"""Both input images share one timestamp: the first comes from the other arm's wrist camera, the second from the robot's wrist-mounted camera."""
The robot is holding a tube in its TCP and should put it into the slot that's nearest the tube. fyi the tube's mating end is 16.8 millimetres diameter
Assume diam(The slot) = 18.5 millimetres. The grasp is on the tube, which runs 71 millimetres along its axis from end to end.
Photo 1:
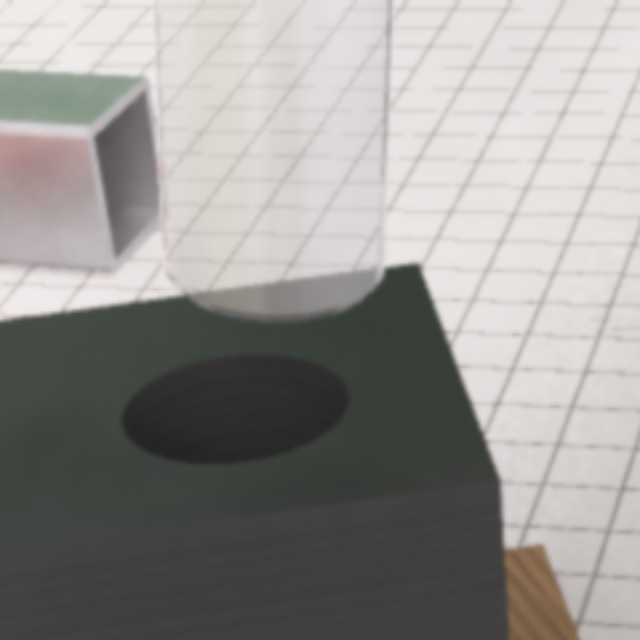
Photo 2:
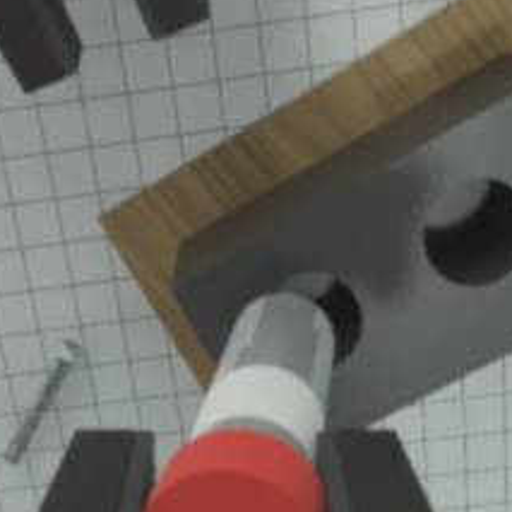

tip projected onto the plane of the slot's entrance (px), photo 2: (280, 320)
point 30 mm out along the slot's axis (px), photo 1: (179, 23)
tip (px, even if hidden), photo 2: (283, 341)
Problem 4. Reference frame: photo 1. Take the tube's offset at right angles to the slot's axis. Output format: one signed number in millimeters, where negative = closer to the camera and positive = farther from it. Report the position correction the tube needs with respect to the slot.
3.1
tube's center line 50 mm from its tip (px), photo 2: (249, 470)
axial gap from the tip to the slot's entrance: 12.1 mm
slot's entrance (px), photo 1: (235, 407)
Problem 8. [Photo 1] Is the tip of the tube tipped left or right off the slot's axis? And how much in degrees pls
left, 7 degrees
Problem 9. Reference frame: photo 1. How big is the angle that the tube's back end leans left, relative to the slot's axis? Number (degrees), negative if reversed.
-7
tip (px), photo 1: (273, 274)
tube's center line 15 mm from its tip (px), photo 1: (273, 75)
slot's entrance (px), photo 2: (310, 324)
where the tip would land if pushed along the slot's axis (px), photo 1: (291, 418)
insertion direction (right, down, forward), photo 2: [0.00, -0.44, 0.90]
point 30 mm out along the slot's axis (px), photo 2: (323, 382)
